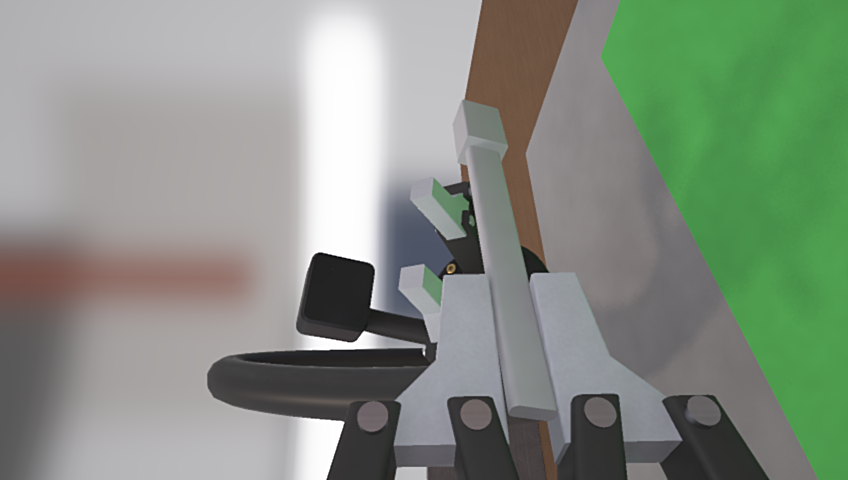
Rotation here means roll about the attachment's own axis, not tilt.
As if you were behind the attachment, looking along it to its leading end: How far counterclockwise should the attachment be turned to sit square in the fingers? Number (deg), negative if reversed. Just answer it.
17
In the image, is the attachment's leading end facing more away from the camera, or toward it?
Away
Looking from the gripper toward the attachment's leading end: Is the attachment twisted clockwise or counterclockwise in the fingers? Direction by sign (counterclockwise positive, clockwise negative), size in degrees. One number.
-17
